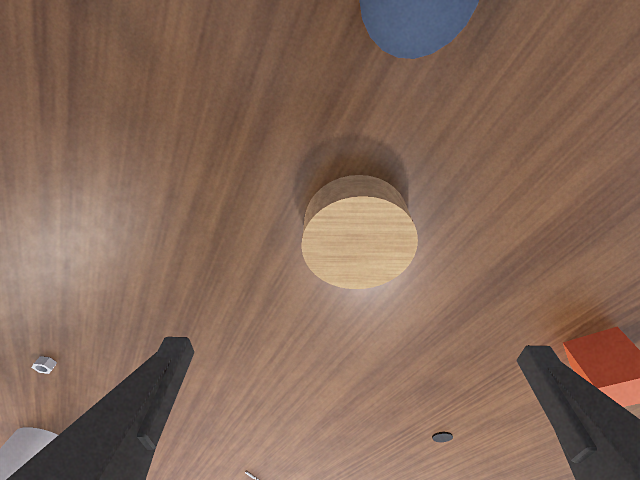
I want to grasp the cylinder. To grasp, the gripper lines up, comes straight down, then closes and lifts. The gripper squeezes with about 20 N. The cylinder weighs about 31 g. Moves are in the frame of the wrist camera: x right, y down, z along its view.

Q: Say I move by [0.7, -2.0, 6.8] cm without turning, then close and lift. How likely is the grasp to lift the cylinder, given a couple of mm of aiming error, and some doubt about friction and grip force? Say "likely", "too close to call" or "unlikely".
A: too close to call

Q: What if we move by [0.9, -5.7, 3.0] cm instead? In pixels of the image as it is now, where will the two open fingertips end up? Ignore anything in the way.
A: [244, 183] and [495, 187]

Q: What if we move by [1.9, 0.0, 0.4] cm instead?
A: [255, 340] and [571, 348]
